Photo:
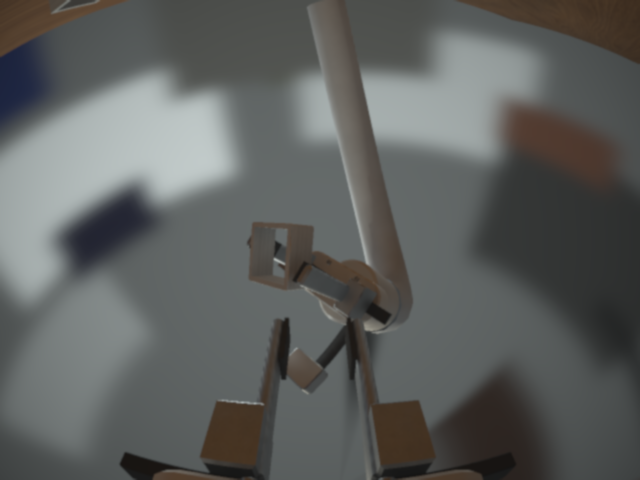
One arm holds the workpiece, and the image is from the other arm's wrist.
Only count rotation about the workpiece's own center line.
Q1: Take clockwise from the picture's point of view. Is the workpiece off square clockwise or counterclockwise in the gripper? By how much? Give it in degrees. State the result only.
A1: Counterclockwise, 18.4°
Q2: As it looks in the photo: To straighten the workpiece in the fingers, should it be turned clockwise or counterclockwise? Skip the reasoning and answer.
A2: Clockwise
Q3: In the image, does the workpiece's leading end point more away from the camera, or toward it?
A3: Toward
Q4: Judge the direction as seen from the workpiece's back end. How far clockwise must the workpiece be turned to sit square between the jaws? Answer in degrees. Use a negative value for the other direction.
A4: -18.4
